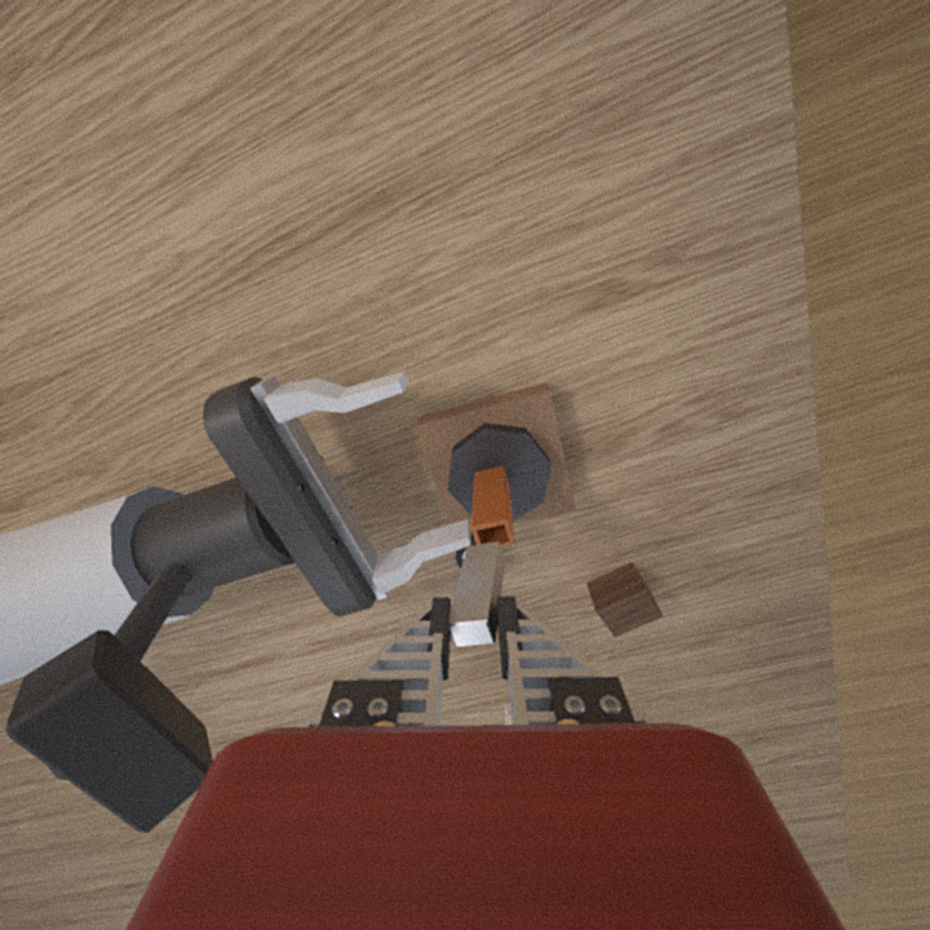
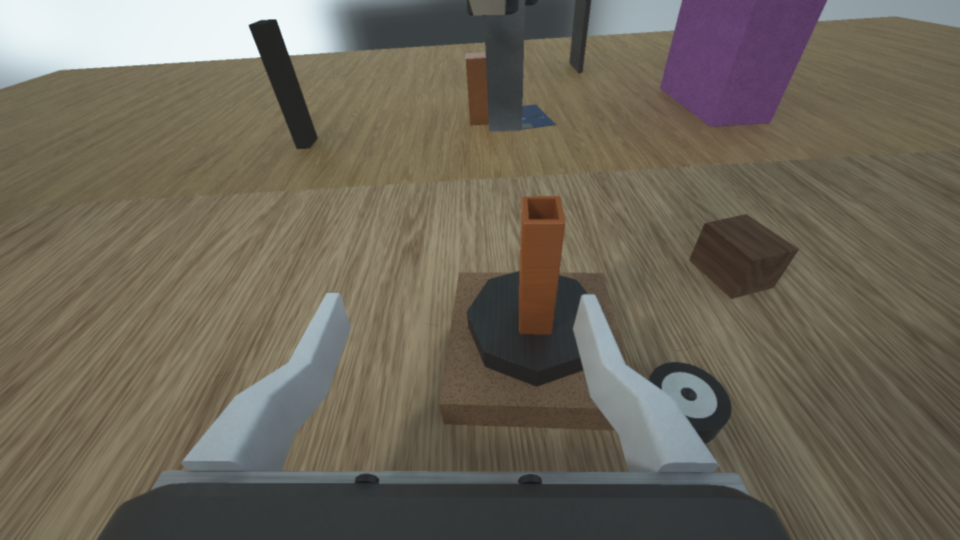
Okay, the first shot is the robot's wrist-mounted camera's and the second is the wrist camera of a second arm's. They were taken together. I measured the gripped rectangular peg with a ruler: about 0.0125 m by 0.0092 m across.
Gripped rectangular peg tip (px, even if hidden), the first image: (486, 553)
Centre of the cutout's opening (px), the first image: (493, 536)
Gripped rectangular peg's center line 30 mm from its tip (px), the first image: (475, 611)
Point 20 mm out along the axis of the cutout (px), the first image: (493, 563)
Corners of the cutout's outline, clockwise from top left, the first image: (476, 530), (504, 524), (509, 542), (481, 548)
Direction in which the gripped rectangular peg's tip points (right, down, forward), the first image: [0.16, -0.44, 0.89]
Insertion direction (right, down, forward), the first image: [0.05, -0.41, 0.91]
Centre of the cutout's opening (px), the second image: (542, 208)
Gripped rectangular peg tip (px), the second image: (505, 122)
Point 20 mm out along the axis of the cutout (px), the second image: (546, 152)
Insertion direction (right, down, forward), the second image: [0.05, 0.75, 0.66]
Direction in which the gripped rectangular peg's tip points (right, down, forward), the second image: [0.06, 0.66, 0.74]
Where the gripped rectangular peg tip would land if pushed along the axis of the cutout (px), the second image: (505, 208)
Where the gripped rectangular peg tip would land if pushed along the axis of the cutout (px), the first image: (486, 512)
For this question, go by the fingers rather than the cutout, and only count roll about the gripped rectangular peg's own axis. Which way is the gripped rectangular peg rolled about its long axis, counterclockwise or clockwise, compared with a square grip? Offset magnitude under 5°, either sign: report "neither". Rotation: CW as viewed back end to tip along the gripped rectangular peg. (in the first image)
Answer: Counterclockwise
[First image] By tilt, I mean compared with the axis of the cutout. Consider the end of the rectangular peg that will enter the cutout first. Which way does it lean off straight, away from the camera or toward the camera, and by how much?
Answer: Toward the camera, 2°
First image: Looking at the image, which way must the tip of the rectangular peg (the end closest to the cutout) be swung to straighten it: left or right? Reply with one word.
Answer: left
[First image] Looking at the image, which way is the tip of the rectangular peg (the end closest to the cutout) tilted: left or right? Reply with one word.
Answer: right
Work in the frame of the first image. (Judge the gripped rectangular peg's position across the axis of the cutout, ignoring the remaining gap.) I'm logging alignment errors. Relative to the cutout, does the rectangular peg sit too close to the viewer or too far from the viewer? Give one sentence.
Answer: It sits too close to the viewer.
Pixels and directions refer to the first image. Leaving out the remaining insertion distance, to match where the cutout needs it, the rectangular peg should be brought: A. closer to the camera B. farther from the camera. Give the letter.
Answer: B
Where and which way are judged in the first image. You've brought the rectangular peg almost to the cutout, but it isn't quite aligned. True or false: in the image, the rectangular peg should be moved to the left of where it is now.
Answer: False
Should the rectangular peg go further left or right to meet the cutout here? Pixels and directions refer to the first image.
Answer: right
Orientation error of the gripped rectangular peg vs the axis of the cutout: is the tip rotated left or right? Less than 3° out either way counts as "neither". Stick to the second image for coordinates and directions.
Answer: neither
